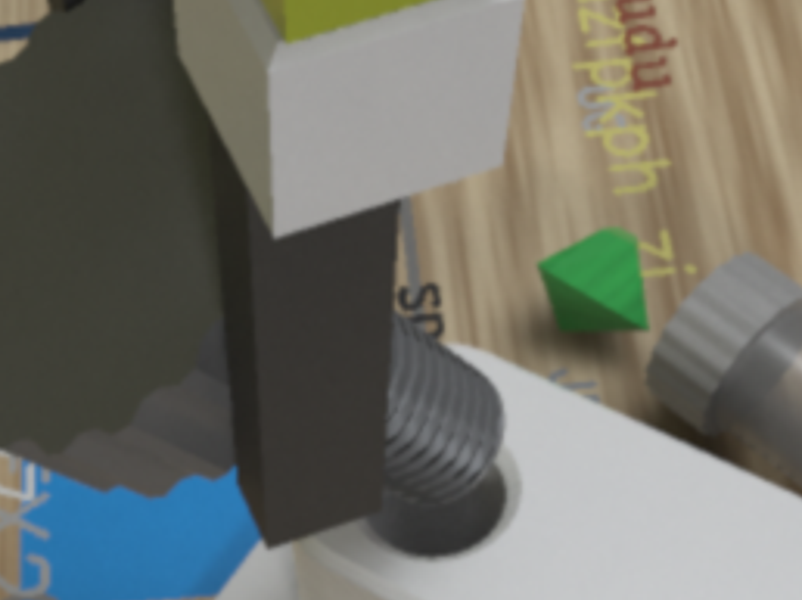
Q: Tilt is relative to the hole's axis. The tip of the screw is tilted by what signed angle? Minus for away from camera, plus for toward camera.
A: -16°
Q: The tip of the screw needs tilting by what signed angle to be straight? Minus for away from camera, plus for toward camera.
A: +16°
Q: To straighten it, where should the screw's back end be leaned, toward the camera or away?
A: It should be leaned away from the camera.
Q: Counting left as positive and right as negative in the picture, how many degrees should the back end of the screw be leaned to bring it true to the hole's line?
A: -29°
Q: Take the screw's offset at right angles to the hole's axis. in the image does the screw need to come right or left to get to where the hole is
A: left
